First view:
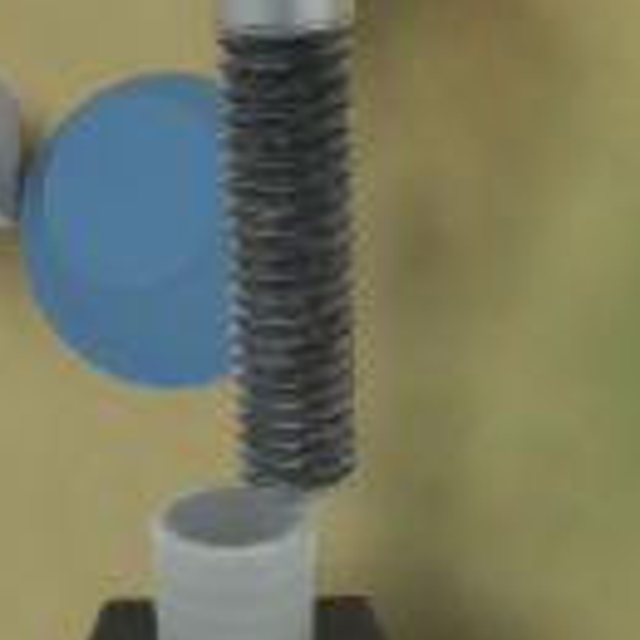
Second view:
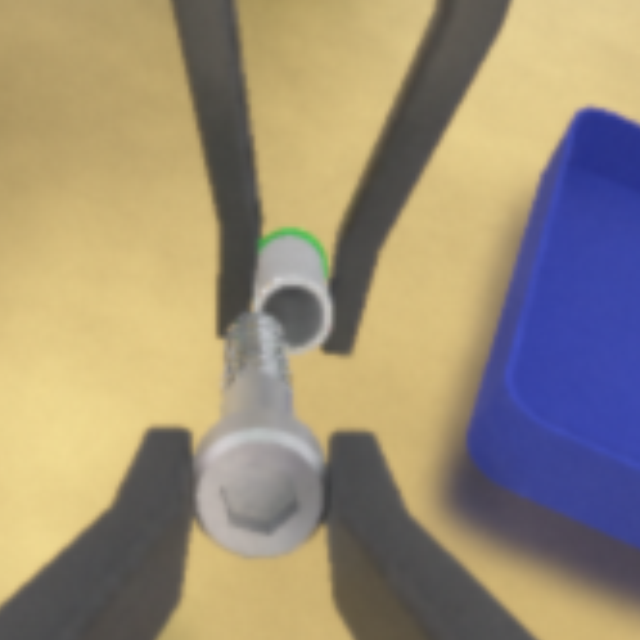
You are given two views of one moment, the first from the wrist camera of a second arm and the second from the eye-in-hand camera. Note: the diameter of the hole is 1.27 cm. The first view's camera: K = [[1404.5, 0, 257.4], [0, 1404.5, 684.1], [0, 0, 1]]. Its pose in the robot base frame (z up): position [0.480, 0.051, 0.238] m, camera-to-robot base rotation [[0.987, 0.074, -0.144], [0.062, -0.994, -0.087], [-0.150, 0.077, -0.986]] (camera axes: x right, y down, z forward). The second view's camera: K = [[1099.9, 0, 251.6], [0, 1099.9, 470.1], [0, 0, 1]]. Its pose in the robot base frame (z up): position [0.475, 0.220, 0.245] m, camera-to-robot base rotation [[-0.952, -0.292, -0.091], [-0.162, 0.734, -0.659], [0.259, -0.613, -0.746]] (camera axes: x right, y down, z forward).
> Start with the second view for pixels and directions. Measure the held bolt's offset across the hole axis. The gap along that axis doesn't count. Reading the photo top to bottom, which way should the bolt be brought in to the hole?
Toward the top

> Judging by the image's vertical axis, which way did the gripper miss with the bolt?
Down

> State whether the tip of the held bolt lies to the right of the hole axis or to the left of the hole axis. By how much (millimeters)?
7 mm left

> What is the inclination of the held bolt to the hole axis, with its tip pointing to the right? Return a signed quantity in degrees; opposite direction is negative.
-2

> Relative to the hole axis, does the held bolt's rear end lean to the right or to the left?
Right

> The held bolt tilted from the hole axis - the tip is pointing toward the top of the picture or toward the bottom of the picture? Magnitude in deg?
1° up

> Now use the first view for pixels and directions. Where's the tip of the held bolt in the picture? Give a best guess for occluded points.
(297, 476)

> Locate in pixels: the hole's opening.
(232, 516)

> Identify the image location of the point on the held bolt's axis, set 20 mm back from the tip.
(291, 271)

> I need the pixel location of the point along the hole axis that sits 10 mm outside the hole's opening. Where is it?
(229, 416)

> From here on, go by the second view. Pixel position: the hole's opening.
(291, 316)

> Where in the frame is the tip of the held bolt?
(255, 341)

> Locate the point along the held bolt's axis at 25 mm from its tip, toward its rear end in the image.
(256, 379)

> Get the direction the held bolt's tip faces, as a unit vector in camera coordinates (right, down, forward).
[-0.01, -0.37, 0.93]

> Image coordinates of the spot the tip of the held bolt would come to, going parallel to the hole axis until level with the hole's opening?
(255, 339)

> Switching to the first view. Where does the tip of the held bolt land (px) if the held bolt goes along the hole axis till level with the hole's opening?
(297, 490)
